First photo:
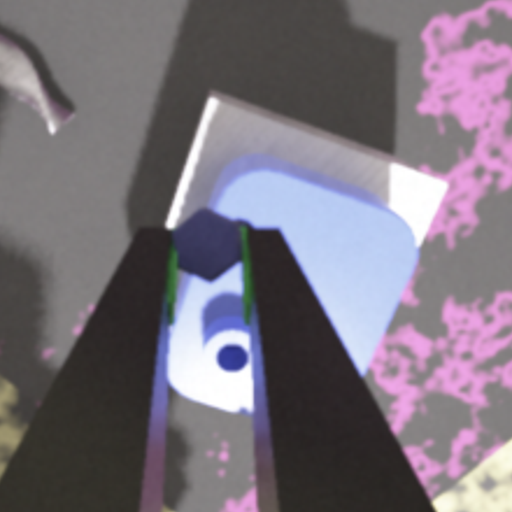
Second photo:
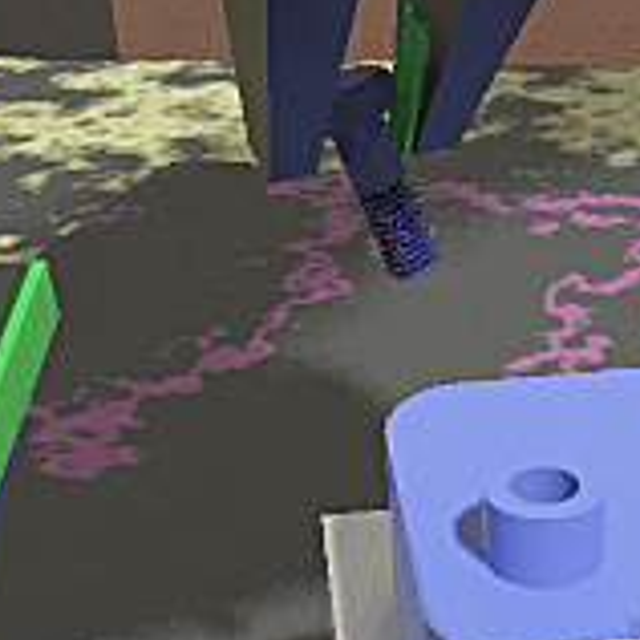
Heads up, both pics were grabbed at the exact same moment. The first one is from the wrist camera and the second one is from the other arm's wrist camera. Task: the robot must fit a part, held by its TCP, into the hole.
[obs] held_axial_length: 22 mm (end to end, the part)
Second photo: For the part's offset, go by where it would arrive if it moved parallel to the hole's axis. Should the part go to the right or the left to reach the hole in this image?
The right
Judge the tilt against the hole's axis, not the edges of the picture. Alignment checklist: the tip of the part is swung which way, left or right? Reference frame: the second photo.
right
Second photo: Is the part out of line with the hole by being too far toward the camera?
No
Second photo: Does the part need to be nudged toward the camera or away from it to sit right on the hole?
Toward it
